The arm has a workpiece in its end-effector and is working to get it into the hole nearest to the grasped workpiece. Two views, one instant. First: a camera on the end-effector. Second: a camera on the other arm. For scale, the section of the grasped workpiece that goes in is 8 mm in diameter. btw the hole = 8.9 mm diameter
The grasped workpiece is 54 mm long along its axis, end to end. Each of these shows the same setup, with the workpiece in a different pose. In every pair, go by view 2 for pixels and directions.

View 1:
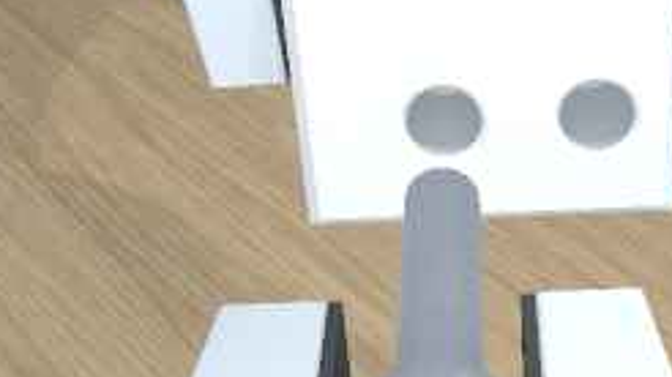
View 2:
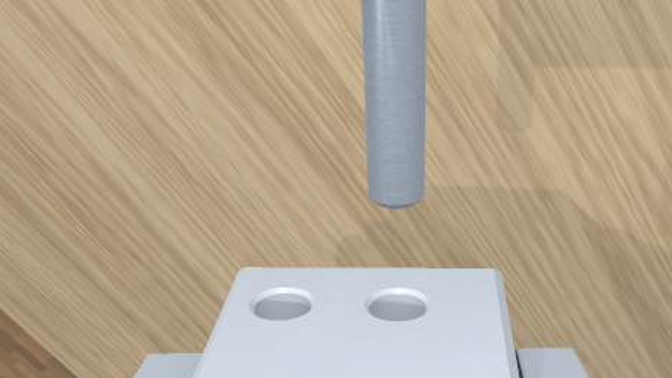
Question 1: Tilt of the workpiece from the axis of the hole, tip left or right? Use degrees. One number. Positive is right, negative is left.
0
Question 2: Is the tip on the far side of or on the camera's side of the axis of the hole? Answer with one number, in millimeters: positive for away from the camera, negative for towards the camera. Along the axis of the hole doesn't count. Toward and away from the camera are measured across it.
0.0
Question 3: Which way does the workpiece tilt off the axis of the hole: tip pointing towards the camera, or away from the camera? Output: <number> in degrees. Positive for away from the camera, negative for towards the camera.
0
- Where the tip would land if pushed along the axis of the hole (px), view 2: (397, 304)

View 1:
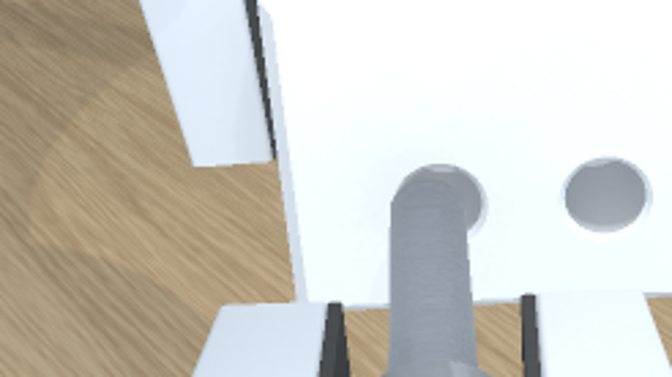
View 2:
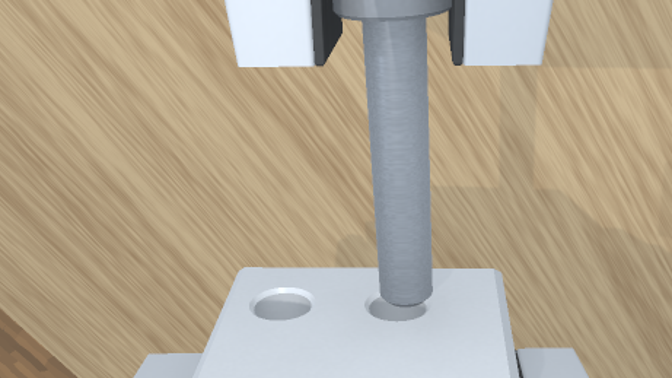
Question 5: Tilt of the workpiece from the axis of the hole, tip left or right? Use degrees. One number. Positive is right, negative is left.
2
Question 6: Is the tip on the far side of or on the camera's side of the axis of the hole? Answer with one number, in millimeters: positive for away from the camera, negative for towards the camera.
-0.8
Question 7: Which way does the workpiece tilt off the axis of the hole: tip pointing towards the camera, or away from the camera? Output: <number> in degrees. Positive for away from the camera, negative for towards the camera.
-1
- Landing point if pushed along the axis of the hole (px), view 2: (406, 306)
